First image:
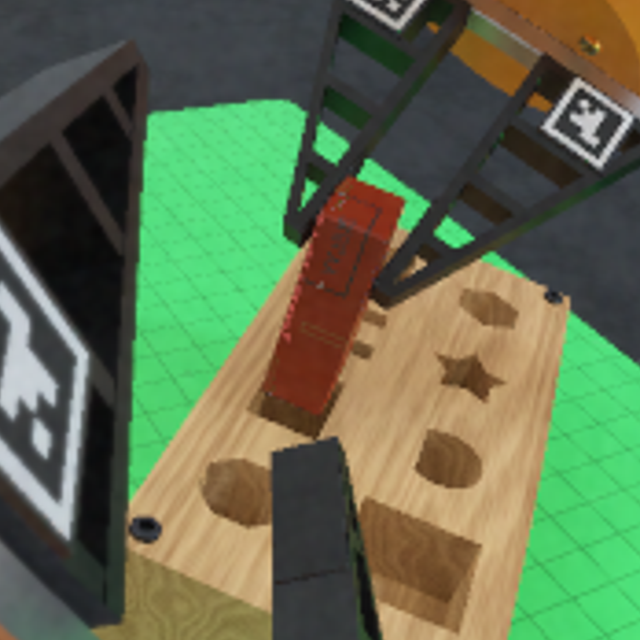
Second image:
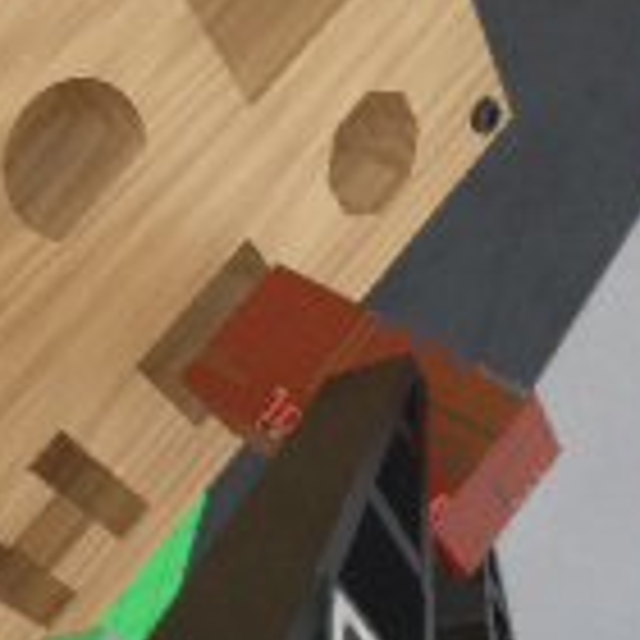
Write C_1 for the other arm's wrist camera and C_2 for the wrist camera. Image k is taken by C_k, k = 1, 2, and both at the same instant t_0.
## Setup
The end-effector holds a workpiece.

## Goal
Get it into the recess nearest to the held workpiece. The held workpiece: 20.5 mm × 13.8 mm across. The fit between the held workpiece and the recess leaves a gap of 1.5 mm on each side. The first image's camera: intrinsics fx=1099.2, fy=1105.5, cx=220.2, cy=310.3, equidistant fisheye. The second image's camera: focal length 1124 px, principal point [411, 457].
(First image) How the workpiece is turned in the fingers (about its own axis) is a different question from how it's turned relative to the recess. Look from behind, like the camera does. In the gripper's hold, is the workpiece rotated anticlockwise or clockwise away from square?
It's rotated anticlockwise by 8 degrees.
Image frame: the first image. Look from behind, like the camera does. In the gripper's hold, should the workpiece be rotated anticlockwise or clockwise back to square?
It should be rotated clockwise by 8 degrees.
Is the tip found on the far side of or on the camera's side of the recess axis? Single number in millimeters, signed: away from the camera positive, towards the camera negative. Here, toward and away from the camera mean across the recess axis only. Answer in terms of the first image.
-1
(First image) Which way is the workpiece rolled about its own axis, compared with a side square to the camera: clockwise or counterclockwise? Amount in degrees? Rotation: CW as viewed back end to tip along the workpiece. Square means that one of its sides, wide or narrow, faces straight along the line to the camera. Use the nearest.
clockwise, 5°
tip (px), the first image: [303, 380]
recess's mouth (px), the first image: [297, 396]
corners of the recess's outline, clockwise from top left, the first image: [278, 355], [345, 383], [317, 441], [245, 410]
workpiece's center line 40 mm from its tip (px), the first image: [357, 227]
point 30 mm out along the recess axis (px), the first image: [335, 287]
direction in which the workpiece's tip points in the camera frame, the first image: [-0.23, 0.80, 0.56]
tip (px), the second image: [247, 346]
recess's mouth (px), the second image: [221, 335]
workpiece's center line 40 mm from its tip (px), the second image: [467, 470]
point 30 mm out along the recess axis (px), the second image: [374, 422]
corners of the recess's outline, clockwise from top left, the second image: [248, 236], [298, 307], [196, 429], [135, 367]
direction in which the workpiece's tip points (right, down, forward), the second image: [-0.73, -0.42, 0.53]
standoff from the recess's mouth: 5 mm
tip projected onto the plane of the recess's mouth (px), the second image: [223, 332]
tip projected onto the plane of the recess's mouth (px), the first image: [296, 398]
